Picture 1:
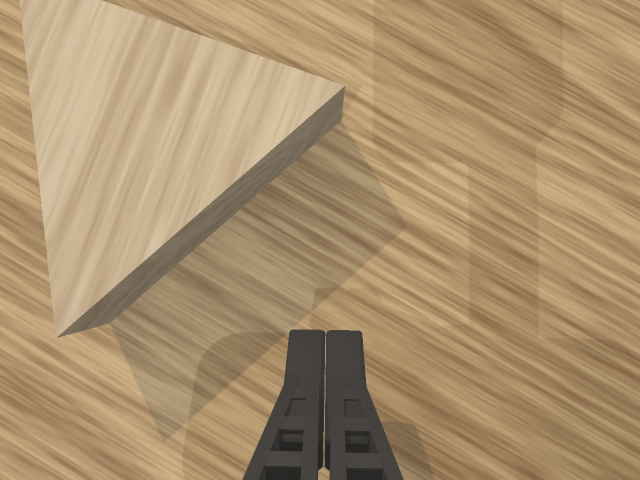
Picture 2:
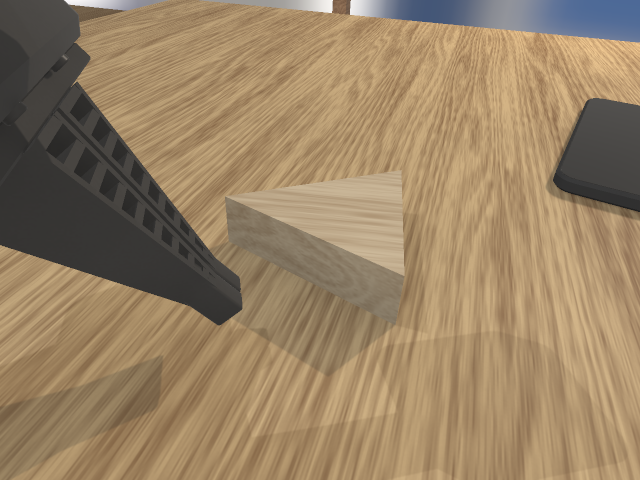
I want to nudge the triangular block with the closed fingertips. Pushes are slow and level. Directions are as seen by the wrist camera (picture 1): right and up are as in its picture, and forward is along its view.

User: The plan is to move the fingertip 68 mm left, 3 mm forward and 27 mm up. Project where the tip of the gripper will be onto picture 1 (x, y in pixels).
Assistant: (14, 216)

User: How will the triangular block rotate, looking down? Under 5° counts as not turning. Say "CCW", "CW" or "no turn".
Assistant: CW

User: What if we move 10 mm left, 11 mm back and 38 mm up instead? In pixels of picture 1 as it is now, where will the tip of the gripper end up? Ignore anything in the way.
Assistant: (272, 155)

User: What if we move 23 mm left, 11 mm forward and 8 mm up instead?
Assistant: (230, 298)

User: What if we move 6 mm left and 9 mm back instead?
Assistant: (295, 355)
